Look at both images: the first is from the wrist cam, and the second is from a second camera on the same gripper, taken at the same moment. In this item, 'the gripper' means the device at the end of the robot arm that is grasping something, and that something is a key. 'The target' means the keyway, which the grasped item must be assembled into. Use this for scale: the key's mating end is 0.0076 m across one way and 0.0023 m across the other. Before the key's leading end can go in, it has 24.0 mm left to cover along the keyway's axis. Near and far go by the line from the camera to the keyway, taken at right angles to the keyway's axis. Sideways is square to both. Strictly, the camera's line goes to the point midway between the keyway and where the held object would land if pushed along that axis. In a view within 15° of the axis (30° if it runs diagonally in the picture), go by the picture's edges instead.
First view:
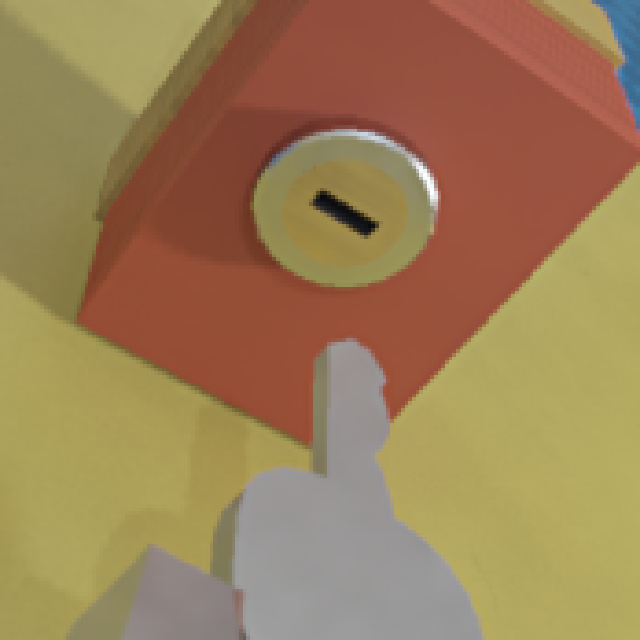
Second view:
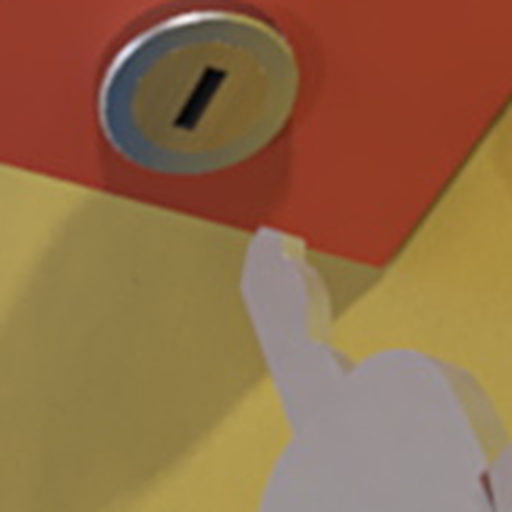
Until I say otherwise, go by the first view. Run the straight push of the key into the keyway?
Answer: Not yet. Turn the key 3° anticlockwise, as seen from its tail end. Move the key 0.9 mm to the left and 0.9 mm toward the viewer. Then guide it straight in.

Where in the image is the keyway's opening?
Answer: (344, 213)

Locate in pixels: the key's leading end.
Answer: (353, 353)

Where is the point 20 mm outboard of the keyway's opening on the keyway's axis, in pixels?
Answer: (344, 320)

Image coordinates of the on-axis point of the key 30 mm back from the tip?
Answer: (355, 586)

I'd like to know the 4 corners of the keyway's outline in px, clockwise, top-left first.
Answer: (321, 187), (380, 223), (367, 239), (308, 203)

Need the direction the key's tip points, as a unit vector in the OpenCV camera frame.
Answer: [0.00, -0.68, 0.73]

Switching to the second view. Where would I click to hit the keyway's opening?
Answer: (199, 98)

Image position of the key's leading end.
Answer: (266, 239)

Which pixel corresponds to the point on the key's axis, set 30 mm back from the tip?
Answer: (365, 493)

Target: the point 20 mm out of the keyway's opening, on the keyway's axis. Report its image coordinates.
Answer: (246, 221)

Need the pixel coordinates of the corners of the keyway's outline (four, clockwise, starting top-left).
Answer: (206, 65), (228, 71), (192, 131), (170, 125)

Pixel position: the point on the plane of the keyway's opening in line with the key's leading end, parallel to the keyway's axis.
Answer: (207, 89)

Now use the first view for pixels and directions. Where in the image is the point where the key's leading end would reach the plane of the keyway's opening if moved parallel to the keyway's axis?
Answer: (353, 220)
